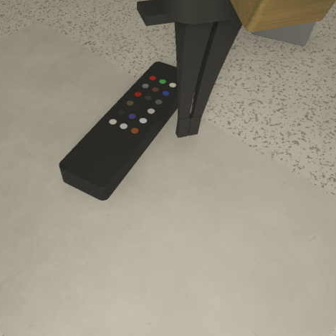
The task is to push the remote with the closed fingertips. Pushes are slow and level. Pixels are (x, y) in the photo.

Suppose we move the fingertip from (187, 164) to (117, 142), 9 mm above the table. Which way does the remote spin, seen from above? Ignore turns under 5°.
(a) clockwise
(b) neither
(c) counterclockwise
a

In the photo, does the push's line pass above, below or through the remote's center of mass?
Below it

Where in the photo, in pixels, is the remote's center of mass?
(134, 121)

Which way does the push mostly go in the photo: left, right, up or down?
left
